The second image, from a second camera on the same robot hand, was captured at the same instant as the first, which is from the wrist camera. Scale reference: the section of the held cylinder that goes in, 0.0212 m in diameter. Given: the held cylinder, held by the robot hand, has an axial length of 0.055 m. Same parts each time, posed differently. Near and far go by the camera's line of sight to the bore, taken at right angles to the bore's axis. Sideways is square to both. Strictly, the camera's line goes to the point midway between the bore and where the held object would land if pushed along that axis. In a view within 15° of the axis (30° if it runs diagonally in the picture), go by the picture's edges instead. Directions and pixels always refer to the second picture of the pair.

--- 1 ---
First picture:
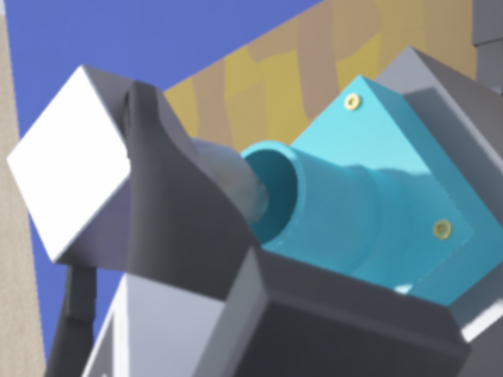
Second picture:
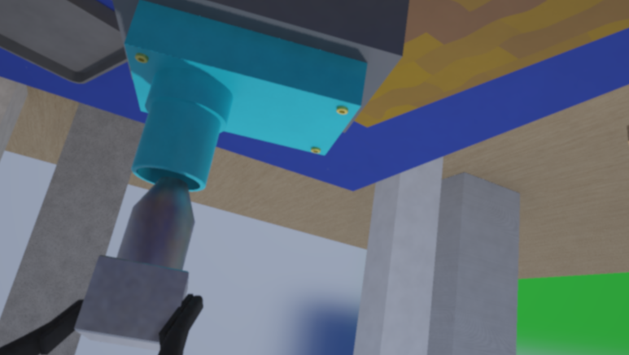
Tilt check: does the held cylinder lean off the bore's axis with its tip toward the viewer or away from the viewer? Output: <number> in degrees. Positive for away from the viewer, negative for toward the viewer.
6
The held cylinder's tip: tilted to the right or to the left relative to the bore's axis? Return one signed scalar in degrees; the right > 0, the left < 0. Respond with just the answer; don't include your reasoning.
1
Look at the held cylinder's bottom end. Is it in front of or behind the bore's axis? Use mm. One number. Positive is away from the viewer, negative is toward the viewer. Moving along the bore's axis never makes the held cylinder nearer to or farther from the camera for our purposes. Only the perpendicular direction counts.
0
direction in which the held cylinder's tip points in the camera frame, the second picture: [0.13, -0.89, 0.44]

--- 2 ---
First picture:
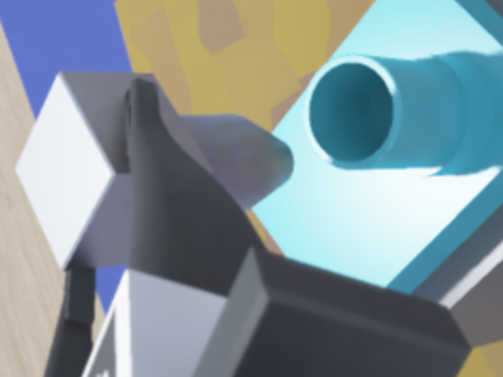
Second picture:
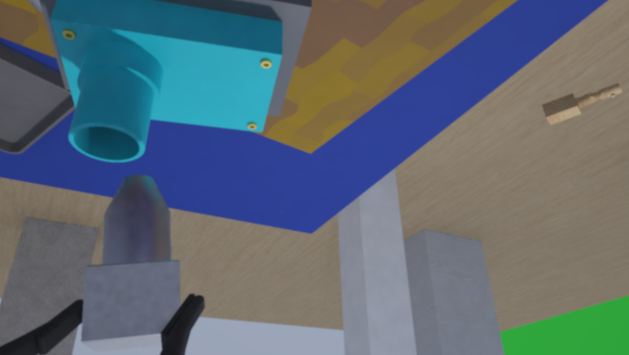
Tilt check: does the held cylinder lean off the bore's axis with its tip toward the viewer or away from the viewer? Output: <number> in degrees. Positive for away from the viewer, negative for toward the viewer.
-4
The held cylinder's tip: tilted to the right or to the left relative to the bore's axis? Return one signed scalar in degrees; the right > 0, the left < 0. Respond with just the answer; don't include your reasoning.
-8
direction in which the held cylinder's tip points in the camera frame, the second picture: [-0.13, -0.91, 0.39]

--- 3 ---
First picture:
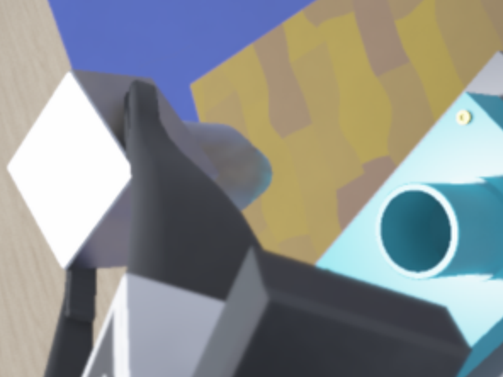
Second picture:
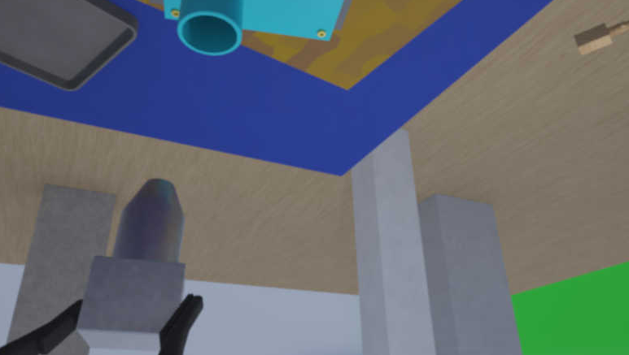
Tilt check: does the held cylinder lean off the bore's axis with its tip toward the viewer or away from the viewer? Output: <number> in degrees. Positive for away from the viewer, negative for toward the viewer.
2
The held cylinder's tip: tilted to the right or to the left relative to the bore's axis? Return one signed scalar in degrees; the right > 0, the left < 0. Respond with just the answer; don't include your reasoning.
3
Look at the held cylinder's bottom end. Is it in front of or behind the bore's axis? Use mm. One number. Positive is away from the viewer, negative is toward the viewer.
9
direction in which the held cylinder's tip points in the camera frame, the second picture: [0.00, -0.87, 0.50]
